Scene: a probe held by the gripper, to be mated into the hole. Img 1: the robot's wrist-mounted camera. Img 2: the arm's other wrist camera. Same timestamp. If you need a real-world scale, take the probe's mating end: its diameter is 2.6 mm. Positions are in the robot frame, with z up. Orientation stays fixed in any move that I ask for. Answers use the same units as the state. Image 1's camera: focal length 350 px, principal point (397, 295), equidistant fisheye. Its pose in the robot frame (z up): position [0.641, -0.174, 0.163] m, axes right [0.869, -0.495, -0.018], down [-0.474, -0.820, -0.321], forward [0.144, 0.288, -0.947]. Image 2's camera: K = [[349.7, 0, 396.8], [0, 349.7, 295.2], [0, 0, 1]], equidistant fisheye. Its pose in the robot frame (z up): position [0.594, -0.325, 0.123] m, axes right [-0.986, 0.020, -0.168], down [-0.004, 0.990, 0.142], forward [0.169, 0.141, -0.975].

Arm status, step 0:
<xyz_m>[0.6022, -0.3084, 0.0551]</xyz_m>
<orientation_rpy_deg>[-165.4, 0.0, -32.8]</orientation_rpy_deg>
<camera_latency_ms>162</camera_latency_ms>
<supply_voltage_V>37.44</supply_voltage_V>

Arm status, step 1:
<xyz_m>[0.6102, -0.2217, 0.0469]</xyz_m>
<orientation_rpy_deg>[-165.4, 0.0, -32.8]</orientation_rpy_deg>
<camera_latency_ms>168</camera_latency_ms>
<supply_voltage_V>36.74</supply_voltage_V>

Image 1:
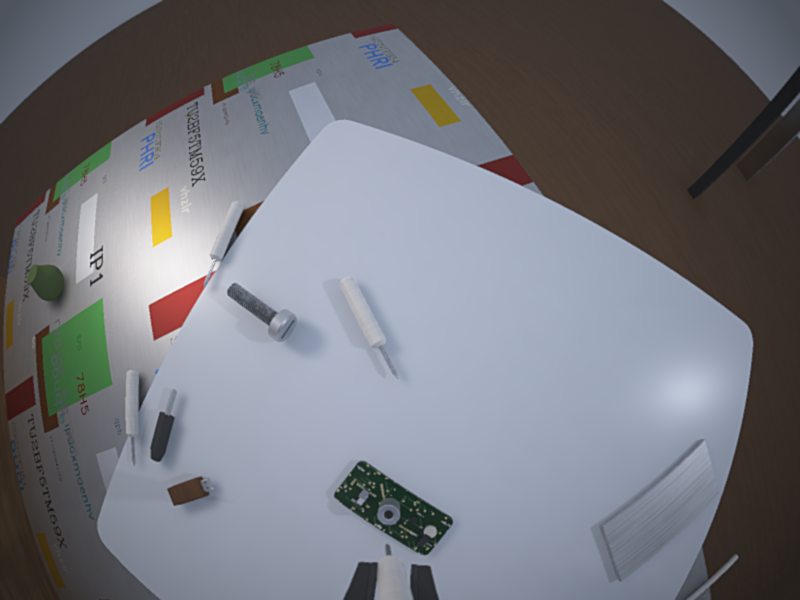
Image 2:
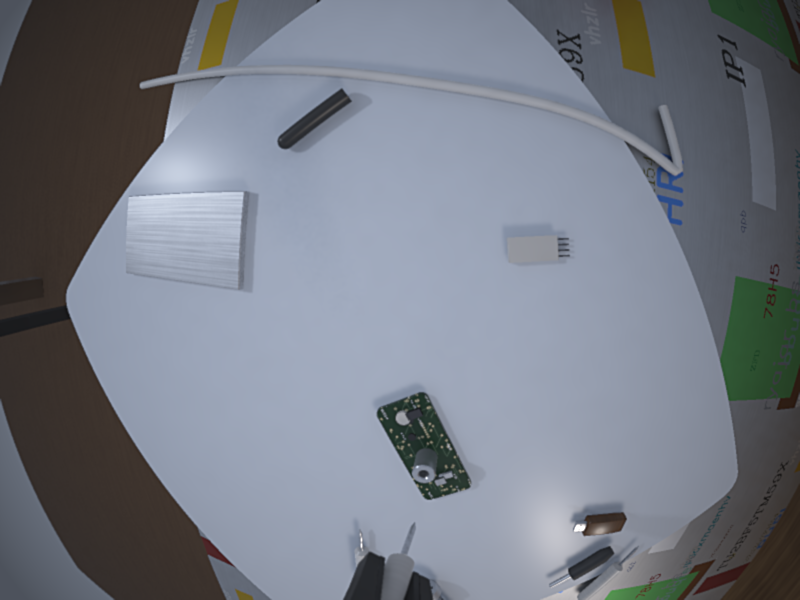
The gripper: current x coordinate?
0.6102
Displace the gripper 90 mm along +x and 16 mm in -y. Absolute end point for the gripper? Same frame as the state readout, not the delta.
[0.7002, -0.2377, 0.0469]
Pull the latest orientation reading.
[-165.4, 0.0, -32.8]
